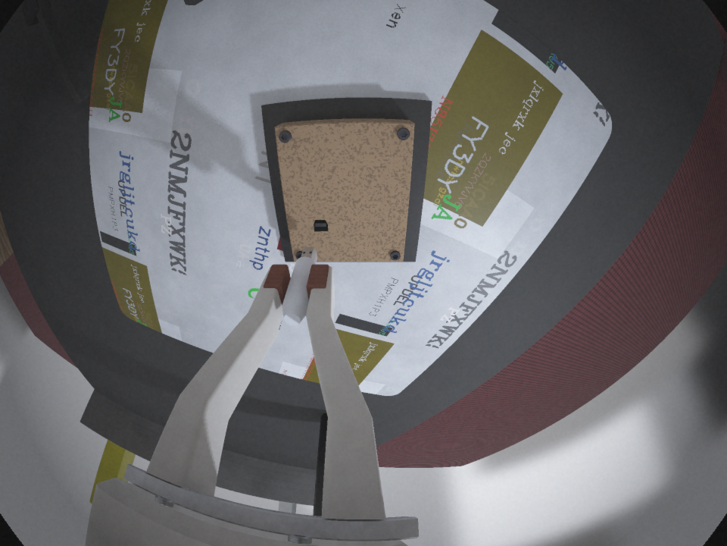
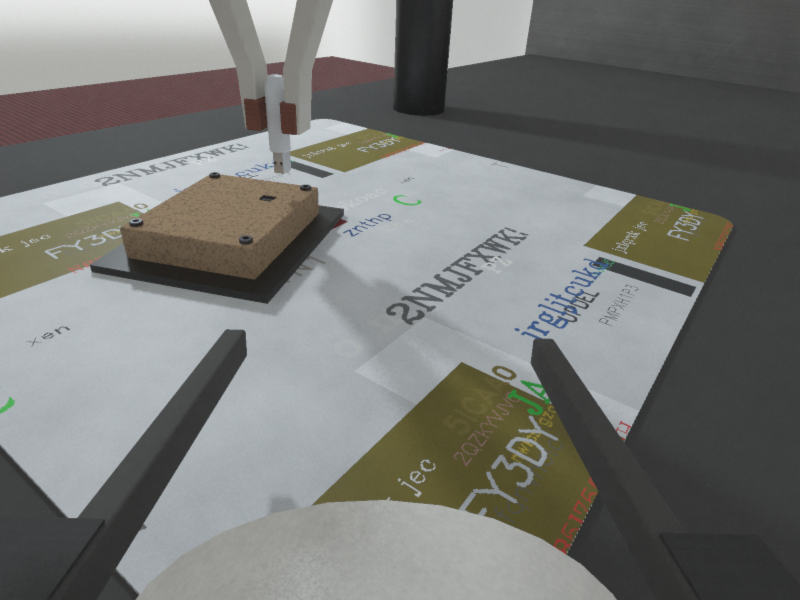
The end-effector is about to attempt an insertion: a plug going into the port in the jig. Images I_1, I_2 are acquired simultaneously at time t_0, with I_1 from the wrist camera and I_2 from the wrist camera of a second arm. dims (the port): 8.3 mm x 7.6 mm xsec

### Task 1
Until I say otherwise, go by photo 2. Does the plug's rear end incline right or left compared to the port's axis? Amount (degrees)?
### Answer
0°

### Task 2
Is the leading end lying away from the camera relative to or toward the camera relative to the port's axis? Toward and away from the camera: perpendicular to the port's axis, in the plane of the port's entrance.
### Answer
Away

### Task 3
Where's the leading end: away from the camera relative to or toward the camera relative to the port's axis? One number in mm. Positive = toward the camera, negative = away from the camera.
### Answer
-6

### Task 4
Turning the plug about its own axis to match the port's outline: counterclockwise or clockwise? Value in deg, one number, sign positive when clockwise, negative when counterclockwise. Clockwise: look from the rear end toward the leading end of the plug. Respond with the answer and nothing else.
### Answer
0
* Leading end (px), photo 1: (309, 252)
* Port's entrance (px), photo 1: (320, 225)
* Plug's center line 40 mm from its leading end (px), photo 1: (296, 303)
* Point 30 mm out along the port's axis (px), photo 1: (312, 255)
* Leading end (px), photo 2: (281, 171)
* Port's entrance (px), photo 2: (267, 198)
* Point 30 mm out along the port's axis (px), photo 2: (262, 144)
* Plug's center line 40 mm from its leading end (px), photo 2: (276, 96)
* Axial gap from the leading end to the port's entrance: 13 mm
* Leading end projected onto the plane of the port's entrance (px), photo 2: (283, 193)
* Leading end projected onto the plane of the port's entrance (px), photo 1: (313, 240)

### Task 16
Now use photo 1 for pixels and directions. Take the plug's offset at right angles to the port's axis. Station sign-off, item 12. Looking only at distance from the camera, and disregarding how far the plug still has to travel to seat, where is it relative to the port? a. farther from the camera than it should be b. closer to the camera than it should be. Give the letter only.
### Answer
a

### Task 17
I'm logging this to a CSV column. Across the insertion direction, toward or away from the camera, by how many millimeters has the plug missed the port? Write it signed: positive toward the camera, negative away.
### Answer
-11
